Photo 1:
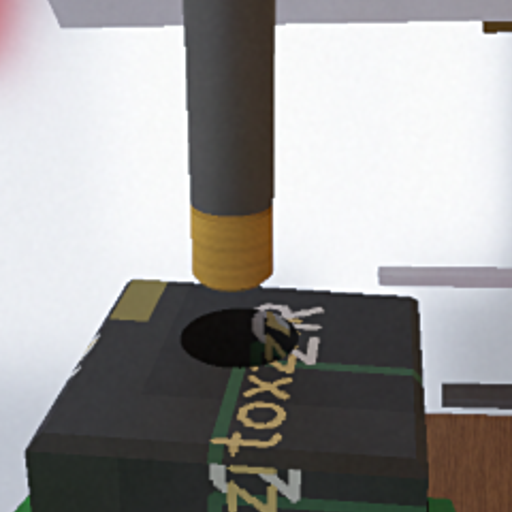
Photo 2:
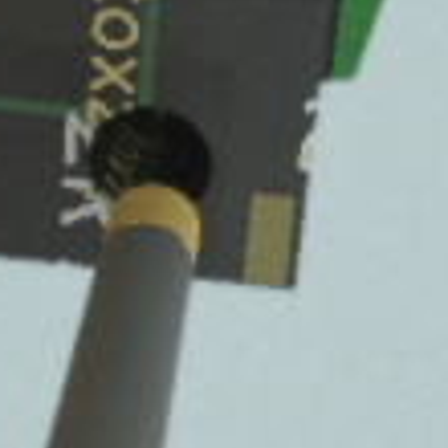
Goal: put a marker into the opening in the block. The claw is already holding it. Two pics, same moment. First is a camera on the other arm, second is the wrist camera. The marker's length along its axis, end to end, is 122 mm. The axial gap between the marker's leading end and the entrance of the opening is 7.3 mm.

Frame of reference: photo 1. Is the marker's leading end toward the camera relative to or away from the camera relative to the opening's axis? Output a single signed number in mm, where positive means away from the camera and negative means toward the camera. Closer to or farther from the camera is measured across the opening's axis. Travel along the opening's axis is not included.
5.3
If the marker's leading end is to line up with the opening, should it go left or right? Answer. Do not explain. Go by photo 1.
Right
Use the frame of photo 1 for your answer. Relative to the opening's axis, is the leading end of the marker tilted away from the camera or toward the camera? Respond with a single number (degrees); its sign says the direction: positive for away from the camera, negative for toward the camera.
1
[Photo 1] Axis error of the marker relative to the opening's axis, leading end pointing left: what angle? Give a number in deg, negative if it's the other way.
0
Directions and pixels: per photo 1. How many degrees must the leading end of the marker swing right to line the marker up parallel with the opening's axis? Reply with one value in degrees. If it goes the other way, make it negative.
0
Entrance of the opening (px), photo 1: (239, 336)
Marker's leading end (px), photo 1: (233, 275)
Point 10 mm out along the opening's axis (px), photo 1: (239, 275)
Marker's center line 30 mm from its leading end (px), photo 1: (230, 78)
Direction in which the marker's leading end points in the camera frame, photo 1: [-0.03, 0.92, 0.40]
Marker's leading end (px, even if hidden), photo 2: (154, 223)
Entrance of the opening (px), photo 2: (149, 164)
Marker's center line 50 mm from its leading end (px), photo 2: (110, 428)
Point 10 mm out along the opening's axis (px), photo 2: (141, 197)
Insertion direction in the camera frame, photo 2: [0.06, -0.44, 0.90]
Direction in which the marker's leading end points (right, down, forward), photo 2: [0.05, -0.42, 0.91]
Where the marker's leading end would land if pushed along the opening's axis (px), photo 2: (160, 199)
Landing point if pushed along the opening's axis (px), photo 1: (233, 318)
